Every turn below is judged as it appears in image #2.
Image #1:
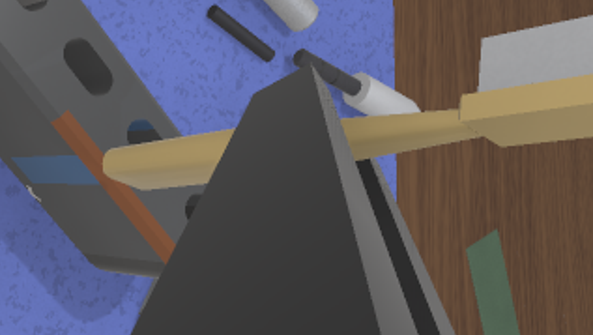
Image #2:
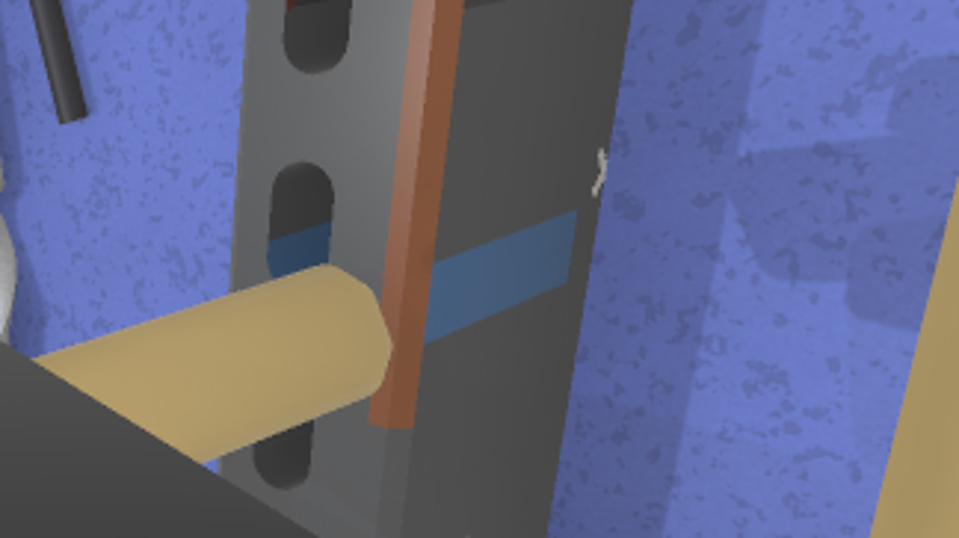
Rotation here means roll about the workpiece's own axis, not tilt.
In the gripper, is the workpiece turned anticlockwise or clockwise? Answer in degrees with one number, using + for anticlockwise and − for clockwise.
28
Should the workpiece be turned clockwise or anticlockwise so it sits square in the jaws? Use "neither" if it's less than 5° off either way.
Clockwise
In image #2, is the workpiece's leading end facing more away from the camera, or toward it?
Away
